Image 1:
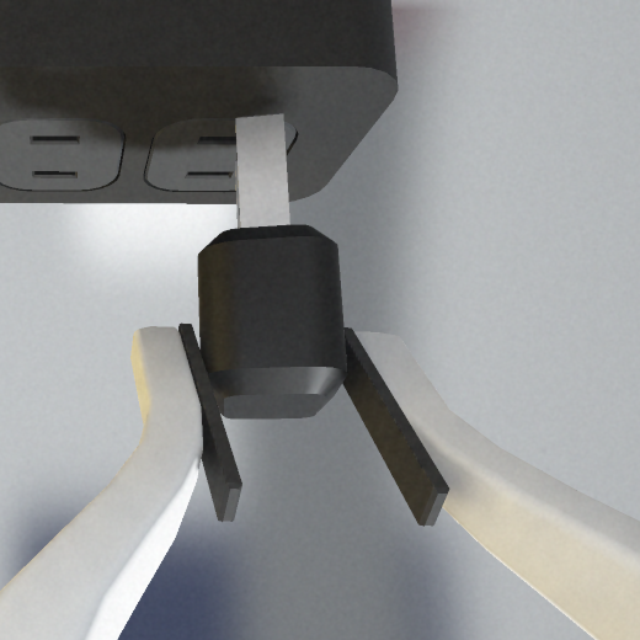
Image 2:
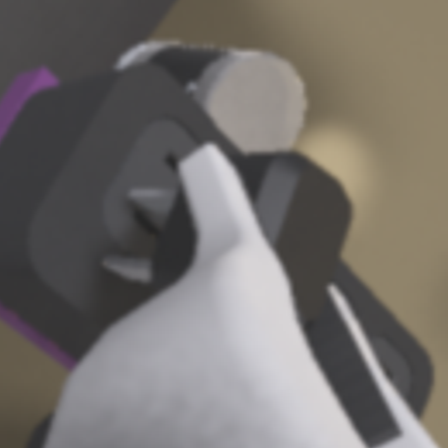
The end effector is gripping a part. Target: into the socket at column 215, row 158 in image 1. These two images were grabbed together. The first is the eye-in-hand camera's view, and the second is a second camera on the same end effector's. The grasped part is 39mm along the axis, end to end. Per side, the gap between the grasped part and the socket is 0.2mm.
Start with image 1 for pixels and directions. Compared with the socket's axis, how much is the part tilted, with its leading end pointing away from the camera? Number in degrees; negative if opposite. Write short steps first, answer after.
Leading end at (257, 138)
30 mm back along its center line: (267, 338)
If it were straight, that would be at (265, 340)
The difference has a component of 1.7 px nearer to the camera
At about 1.6 px/mm, that's 1.7 / 1.6 = 1.1 mm
Its rear end leans asin(1.1 / 30) = 2° that way, so its leading end points further from the camera
Answer: +2

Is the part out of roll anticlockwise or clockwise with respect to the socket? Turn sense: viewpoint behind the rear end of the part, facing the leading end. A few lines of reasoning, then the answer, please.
Across its leading end, its midline runs from (235, 140) to (280, 136)
Matched to the socket, that would run from (235, 138) to (279, 138)
So it's rolled about 11° anticlockwise
Answer: anticlockwise

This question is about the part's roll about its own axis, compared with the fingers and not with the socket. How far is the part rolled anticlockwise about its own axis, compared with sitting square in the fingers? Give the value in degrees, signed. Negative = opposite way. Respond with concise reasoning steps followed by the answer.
Across its leading end, its midline runs from (235, 140) to (280, 136)
Square in the fingers, that would run from (235, 137) to (279, 139)
So it's rolled about 15° anticlockwise
Answer: +15

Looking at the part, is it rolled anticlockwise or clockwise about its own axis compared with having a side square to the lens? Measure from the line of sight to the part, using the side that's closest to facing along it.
clockwise

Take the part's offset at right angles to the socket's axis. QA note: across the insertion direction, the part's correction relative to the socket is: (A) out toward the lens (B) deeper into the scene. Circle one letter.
B
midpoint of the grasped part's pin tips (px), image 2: (129, 233)
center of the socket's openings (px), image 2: (164, 195)
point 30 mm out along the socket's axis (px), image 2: (295, 189)
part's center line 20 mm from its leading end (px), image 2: (208, 239)
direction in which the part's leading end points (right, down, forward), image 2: [-0.51, -0.05, 0.86]
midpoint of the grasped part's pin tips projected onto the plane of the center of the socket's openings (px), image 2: (121, 233)
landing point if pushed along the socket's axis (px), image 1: (257, 125)
